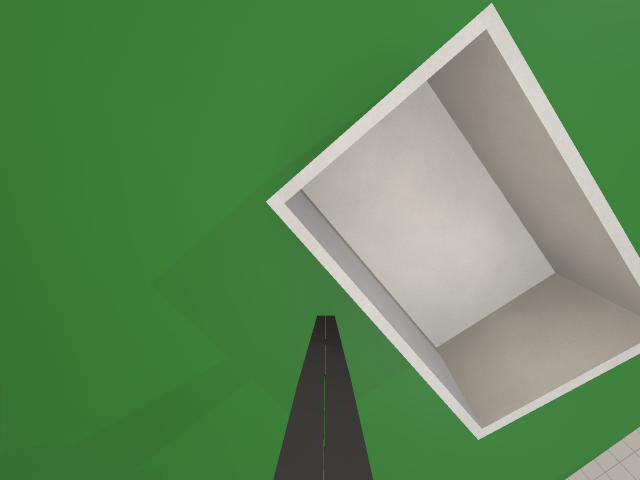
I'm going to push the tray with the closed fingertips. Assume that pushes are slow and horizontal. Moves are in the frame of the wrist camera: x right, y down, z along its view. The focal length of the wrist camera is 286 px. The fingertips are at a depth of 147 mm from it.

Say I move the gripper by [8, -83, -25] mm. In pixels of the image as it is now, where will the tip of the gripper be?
[346, 143]

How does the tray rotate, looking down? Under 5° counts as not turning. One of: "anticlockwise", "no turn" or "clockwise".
clockwise
